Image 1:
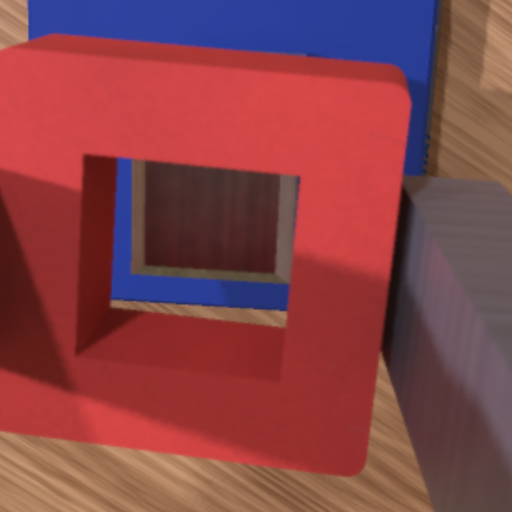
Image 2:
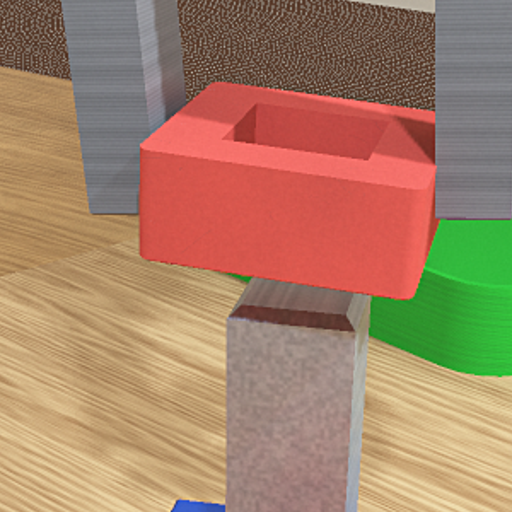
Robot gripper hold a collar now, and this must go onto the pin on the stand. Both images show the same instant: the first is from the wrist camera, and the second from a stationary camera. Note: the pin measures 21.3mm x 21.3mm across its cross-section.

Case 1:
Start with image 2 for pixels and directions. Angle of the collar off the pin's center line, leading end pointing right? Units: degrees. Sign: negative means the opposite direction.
-2
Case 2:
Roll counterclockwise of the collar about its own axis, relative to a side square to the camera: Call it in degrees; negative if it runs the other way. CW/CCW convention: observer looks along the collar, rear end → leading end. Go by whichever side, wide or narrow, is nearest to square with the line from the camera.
-10
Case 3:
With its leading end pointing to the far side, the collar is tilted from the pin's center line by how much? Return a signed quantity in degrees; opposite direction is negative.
3
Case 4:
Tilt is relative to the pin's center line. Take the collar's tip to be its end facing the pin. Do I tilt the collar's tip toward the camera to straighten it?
Yes.
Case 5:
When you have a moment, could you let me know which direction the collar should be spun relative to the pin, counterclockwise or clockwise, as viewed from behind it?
Counterclockwise
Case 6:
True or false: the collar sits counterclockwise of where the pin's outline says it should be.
False.
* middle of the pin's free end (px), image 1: [211, 206]
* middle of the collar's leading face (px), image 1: [207, 228]
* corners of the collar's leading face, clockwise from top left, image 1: [39, 31], [408, 65], [365, 414], [29, 372]
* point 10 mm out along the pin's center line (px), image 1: [203, 229]
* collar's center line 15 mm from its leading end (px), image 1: [186, 264]
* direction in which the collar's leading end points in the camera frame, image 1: [0.14, -0.28, 0.95]
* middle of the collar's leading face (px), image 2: [301, 233]
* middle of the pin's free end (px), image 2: [302, 291]
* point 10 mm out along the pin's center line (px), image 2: [304, 233]
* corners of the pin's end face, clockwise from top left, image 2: [261, 269], [359, 279], [345, 314], [241, 304]
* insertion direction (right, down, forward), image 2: [-0.05, 0.87, 0.49]
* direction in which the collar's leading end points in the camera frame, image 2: [-0.09, 0.85, 0.52]
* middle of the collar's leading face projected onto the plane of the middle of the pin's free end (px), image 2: [299, 291]
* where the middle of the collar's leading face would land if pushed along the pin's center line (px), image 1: [214, 205]
